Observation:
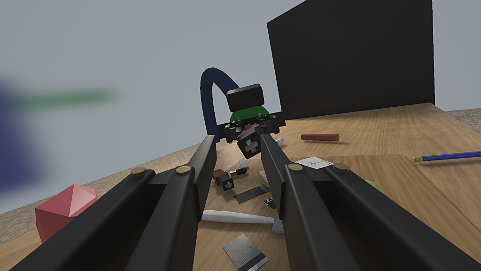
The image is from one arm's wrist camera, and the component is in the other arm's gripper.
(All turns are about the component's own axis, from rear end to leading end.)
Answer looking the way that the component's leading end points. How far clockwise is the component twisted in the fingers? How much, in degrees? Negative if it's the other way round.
19
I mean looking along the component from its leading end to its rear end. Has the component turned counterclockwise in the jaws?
yes
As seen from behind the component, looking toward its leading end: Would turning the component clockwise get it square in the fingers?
no
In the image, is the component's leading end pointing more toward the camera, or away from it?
toward
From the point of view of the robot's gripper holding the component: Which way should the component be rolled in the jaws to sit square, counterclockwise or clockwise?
counterclockwise
